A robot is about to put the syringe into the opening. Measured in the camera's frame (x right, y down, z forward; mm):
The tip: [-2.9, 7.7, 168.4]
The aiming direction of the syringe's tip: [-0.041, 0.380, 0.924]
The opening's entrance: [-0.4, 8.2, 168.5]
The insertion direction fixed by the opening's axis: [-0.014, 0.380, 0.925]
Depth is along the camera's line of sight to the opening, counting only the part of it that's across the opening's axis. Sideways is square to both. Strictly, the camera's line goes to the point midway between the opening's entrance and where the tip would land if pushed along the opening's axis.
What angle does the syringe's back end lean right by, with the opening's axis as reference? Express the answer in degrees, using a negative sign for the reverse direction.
+2
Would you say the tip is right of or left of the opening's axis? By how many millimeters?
2.5 mm left
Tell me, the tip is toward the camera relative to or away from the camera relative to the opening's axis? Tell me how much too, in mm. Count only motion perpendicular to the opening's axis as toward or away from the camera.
0.4 mm away
